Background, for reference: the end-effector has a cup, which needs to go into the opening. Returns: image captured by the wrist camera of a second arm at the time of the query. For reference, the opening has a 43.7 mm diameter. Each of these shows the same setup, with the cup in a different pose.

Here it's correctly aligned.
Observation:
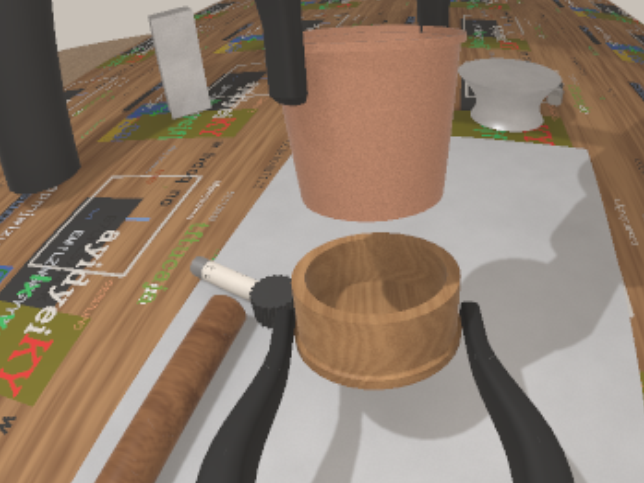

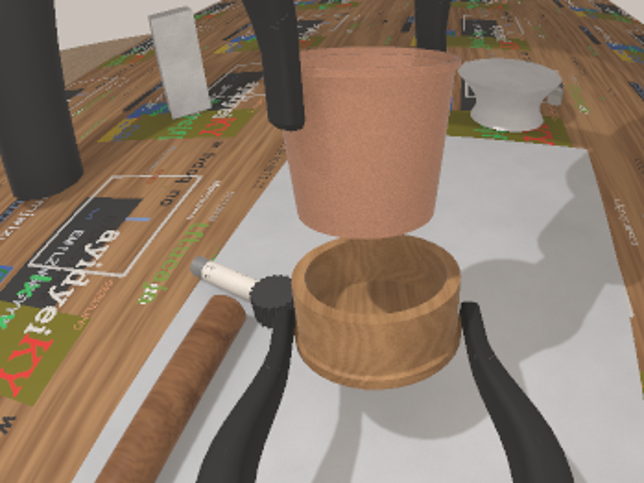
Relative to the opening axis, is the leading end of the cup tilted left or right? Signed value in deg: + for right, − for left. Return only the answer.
-2

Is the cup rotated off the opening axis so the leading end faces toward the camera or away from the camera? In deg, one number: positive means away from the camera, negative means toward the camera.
-1

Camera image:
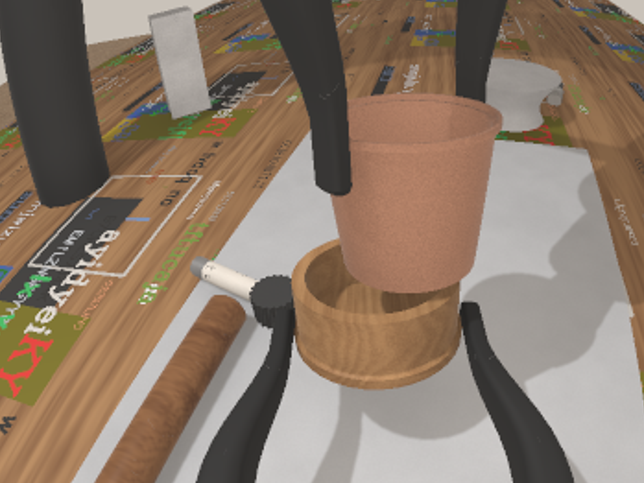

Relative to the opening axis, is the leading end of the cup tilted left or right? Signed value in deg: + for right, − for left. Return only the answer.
1

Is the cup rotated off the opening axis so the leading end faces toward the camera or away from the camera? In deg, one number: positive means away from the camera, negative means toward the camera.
1

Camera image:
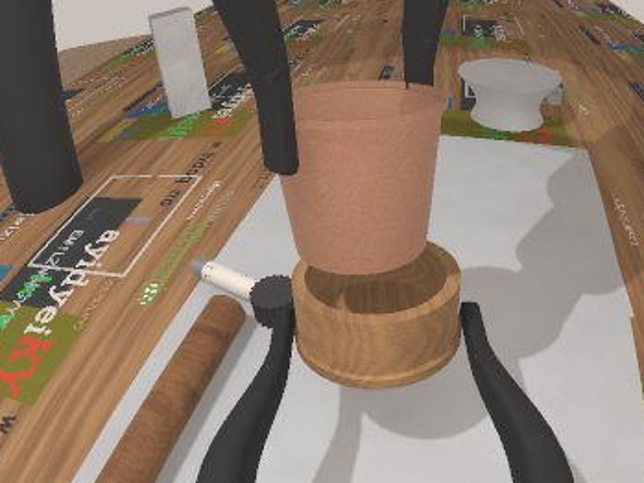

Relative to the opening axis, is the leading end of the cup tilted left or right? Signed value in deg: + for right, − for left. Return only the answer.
0

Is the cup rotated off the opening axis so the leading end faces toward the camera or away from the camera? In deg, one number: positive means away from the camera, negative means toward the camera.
0

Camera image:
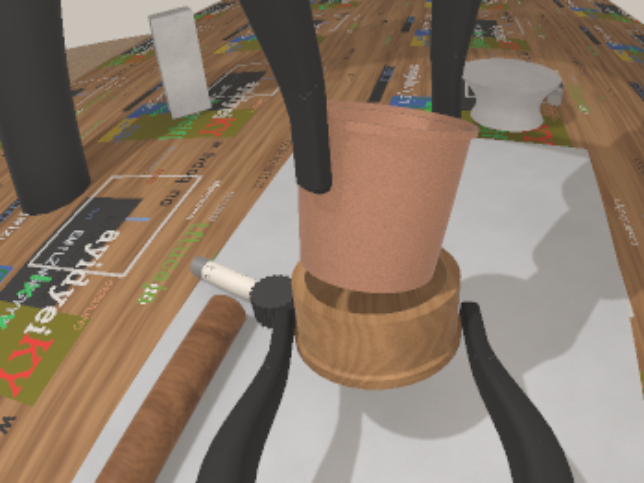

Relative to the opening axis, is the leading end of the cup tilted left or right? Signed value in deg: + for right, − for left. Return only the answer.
-9

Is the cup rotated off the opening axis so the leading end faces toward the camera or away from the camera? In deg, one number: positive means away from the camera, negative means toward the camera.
-7
